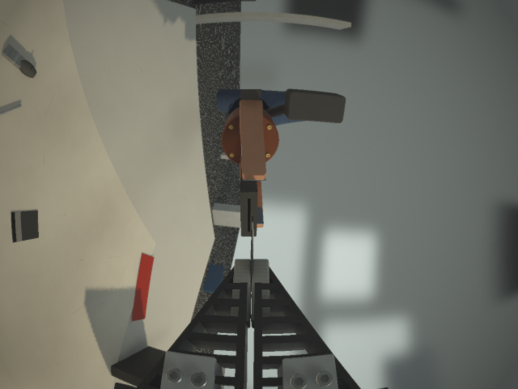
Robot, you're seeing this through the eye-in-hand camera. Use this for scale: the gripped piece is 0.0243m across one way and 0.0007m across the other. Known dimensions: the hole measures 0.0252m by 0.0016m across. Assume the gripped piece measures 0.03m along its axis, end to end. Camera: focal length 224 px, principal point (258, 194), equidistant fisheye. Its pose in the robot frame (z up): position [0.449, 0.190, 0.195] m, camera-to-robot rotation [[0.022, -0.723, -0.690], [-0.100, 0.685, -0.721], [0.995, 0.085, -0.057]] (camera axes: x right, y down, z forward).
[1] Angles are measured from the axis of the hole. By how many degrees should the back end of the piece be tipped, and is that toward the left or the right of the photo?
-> 3°, toward the right.
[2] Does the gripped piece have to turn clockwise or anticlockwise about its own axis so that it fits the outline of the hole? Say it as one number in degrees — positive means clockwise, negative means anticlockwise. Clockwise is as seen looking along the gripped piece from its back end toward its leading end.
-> 2
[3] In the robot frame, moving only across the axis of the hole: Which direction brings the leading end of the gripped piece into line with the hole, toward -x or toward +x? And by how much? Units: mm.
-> 2 mm -x
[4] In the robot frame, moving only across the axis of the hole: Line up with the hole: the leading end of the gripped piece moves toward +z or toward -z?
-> -z
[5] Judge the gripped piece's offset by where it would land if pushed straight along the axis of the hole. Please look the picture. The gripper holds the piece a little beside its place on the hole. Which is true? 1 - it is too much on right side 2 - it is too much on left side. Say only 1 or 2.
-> 1
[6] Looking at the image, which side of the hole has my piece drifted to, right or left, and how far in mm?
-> Right, 2 mm
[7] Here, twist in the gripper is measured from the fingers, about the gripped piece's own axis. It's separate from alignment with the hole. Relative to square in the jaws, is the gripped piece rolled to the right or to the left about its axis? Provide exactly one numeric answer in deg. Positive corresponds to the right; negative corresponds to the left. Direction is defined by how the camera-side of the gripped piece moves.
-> 0
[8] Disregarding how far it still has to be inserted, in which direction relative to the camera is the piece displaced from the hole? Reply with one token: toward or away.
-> toward
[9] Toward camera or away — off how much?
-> 2 mm toward the camera.
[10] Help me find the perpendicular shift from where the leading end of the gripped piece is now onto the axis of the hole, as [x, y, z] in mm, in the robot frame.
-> [-2.3, 0.7, -1.8]
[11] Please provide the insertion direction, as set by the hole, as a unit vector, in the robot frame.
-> [-0.19, -0.97, -0.15]
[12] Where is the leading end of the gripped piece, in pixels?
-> (252, 234)
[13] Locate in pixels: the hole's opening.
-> (248, 216)
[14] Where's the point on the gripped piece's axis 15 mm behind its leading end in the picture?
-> (252, 255)
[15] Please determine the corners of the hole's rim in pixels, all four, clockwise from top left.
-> (247, 198), (250, 198), (250, 231), (247, 231)
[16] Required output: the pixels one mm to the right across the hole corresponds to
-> 1.7
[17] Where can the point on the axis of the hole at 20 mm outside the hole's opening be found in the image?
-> (249, 239)
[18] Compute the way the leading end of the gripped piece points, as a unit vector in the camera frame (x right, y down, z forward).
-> [0.00, -0.53, 0.85]
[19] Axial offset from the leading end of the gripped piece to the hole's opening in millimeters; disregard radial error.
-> 19 mm
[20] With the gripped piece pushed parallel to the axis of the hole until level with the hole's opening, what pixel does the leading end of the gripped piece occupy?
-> (251, 212)
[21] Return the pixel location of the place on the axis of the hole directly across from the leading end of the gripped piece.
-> (249, 238)
